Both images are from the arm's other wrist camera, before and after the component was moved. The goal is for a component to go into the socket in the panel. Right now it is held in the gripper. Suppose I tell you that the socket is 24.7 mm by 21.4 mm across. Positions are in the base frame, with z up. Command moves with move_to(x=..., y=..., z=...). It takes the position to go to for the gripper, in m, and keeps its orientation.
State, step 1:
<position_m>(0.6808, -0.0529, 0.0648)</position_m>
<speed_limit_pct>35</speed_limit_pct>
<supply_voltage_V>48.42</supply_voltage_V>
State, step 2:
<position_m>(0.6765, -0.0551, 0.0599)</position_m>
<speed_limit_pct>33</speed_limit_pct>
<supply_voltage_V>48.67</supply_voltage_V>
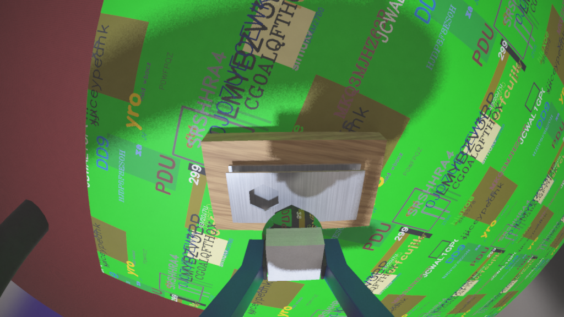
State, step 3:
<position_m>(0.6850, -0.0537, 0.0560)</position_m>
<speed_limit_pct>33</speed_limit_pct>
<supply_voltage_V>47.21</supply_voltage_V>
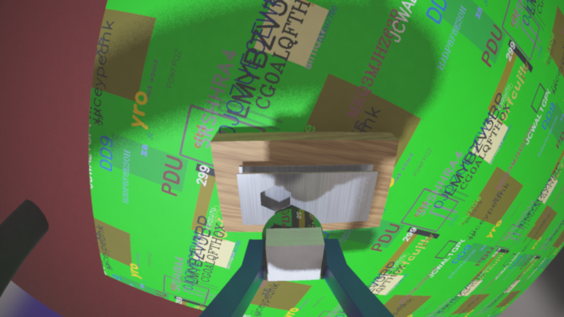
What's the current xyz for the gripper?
(0.6850, -0.0537, 0.0560)
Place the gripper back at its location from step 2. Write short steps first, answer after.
Now at (0.6850, -0.0537, 0.0560)
Move by (-0.0085, -0.0014, 0.0039)
x: 0.6850 - 0.0085 = 0.6765
y: -0.0537 - 0.0014 = -0.0551
z: 0.0560 + 0.0039 = 0.0599
So: move_to(x=0.6765, y=-0.0551, z=0.0599)
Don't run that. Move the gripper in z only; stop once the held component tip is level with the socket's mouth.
move_to(x=0.6850, y=-0.0537, z=0.0279)
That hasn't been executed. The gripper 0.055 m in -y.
move_to(x=0.6850, y=-0.1087, z=0.0560)
